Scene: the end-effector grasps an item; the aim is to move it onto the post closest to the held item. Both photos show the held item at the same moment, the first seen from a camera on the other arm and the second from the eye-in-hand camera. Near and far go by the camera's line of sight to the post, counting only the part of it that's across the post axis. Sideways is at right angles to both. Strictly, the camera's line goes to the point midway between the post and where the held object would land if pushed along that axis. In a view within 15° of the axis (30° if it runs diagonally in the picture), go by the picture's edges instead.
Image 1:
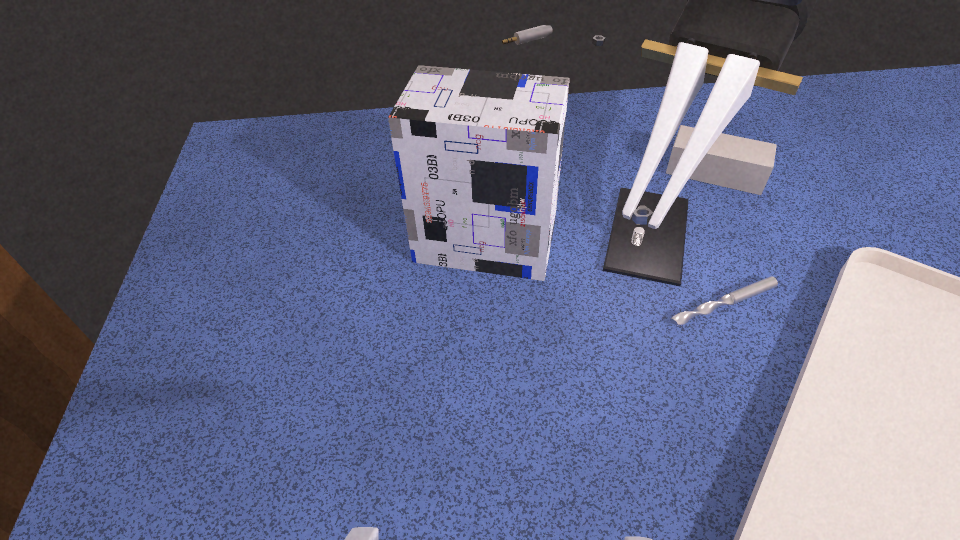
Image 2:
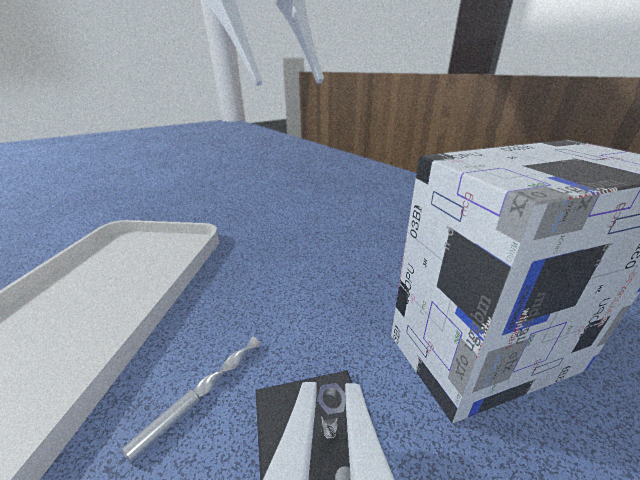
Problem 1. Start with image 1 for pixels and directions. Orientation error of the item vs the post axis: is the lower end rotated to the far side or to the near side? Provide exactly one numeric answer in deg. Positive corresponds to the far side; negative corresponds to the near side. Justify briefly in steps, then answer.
If it were straight, the item would be seen about 49° from end-on
It's seen about 60° from end-on
Its top leans 60 - 49 = 11° to the far side, so its lower end points to the near side
So: -11
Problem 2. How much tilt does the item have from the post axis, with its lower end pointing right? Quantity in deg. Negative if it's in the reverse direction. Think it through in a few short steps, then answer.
Lower end at [642, 220]
10 mm back along its center line: [643, 204]
If it were straight, that would be at [645, 206]
The difference has a component of 3.4 px left
At about 1.93 px/mm, that's 3.4 / 1.93 = 1.8 mm
Its top leans asin(1.8 / 10) = 10° that way, so its lower end points right
So: 10
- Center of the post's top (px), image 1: [639, 230]
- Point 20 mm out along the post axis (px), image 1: [646, 202]
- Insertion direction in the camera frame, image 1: [0.02, 0.67, 0.74]
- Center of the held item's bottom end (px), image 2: [329, 404]
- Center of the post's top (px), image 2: [329, 416]
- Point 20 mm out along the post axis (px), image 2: [329, 381]
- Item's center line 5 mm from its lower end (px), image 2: [332, 398]
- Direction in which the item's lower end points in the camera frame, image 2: [-0.20, 0.76, 0.62]
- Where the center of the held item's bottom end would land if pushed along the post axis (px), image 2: [328, 416]
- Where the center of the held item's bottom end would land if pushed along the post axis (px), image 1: [639, 230]
